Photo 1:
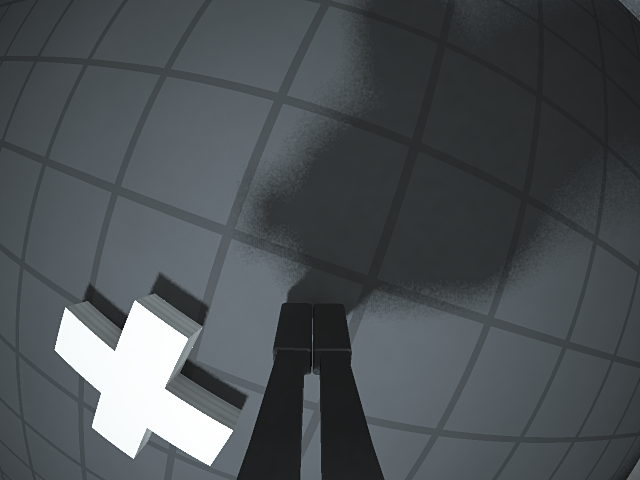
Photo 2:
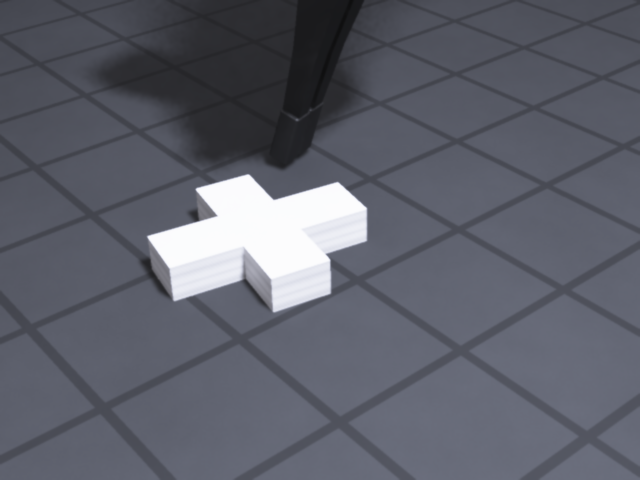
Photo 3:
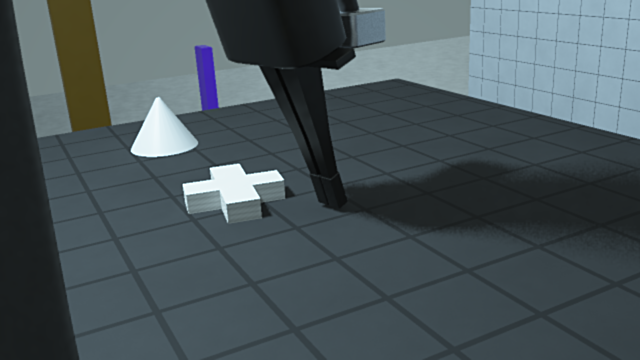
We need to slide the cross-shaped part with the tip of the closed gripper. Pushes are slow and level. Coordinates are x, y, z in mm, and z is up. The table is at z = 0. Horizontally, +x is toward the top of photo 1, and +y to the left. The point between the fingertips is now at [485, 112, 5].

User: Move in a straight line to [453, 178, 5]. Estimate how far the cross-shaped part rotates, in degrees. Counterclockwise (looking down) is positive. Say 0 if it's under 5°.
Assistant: 0
